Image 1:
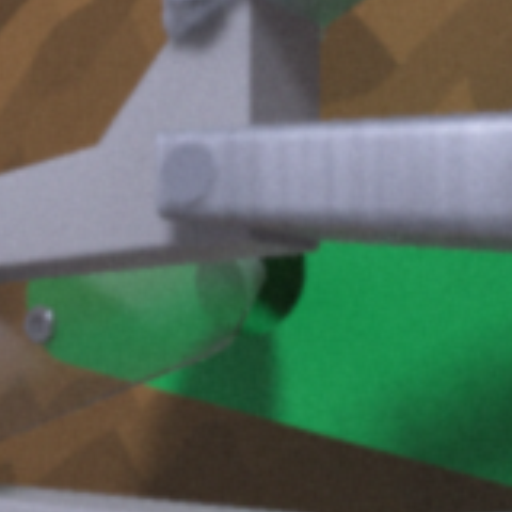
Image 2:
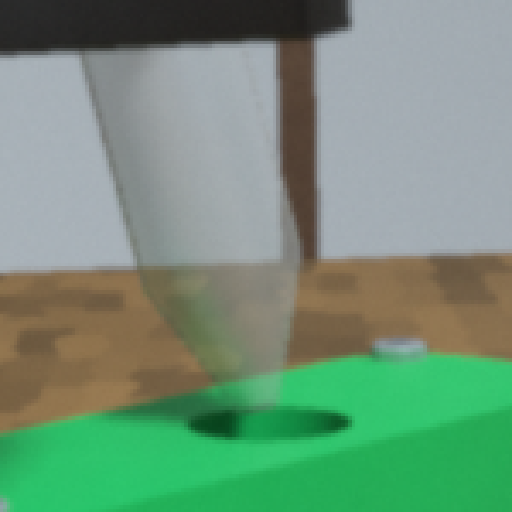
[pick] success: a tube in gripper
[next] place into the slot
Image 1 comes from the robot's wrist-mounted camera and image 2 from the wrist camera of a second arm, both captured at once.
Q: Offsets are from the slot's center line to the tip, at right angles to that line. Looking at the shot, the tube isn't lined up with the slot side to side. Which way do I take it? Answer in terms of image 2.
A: Right
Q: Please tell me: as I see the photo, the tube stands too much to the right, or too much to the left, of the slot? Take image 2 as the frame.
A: Too much to the left
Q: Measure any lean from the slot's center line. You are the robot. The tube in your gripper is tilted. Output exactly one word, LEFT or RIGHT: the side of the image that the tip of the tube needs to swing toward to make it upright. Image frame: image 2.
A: LEFT
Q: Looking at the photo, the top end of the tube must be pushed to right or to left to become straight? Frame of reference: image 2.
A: right
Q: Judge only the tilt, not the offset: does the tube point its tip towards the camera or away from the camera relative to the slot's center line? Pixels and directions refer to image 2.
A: Towards
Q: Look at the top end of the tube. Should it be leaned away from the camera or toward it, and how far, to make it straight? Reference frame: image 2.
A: Toward the camera, 6 degrees
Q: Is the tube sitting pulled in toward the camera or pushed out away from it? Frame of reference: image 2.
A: Pulled in toward the camera, 2 mm.
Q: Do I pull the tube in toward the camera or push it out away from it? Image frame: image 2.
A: Push it out away from the camera, 2 mm.
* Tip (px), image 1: (251, 271)
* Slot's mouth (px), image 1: (248, 273)
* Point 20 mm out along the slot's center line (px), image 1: (156, 263)
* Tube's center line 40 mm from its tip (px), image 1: (62, 335)
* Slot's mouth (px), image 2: (268, 423)
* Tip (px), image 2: (258, 408)
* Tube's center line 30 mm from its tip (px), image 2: (186, 142)
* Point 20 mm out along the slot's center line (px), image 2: (264, 242)
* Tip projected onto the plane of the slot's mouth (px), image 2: (259, 426)
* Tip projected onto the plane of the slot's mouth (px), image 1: (259, 272)
